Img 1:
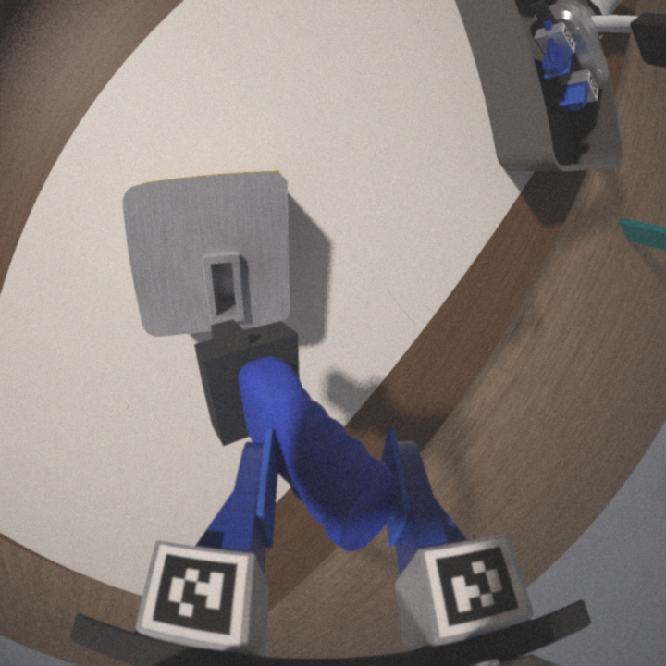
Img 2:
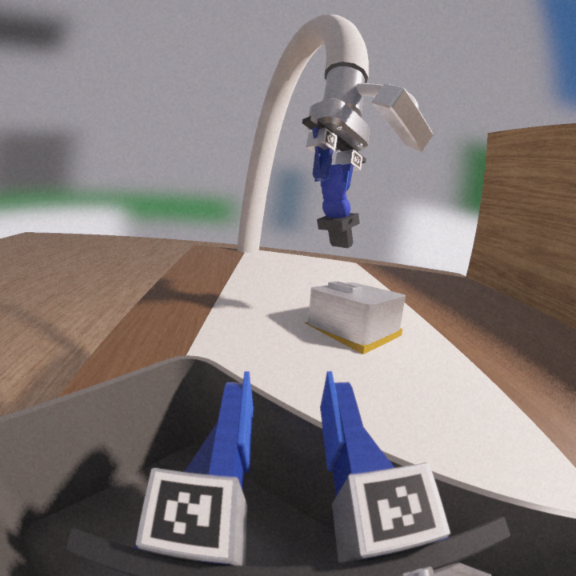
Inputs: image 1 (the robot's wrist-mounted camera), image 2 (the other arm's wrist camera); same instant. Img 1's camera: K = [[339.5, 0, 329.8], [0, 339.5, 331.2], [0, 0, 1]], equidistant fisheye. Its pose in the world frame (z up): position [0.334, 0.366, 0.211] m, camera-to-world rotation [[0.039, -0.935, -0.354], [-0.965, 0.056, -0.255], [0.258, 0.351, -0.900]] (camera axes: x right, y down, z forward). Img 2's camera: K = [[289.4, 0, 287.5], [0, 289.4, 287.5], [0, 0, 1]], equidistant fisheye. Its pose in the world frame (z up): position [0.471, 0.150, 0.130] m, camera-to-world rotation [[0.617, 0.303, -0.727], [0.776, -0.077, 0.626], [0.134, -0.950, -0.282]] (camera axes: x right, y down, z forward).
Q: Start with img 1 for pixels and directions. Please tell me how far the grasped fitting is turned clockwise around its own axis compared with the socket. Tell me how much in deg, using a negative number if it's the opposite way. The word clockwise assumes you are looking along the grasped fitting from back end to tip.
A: 0
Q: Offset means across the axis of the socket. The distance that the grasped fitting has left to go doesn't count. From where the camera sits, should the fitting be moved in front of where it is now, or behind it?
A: in front
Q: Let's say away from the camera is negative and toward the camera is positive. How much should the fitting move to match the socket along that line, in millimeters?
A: +9 mm
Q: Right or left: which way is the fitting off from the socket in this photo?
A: It's off to the right.
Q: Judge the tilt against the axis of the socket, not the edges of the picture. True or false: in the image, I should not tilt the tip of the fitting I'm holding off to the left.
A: True
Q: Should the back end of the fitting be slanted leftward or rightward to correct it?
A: It should be slanted leftward.
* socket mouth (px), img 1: [223, 290]
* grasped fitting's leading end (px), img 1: [223, 347]
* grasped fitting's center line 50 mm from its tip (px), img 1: [290, 431]
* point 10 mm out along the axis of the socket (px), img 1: [223, 297]
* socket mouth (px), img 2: [344, 284]
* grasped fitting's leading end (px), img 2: [341, 246]
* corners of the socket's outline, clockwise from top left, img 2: [332, 282], [338, 281], [357, 286], [352, 287]
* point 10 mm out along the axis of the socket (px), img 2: [346, 274]
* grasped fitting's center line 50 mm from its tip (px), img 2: [334, 197]
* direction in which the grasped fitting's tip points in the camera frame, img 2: [0.19, 0.88, 0.42]
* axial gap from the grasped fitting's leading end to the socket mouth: 37 mm
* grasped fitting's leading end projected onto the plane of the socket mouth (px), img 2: [338, 282]
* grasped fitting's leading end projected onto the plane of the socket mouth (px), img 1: [225, 308]
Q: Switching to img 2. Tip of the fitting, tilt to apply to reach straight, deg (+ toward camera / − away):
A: 16°
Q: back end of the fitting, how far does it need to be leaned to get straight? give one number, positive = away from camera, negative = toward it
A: +16°
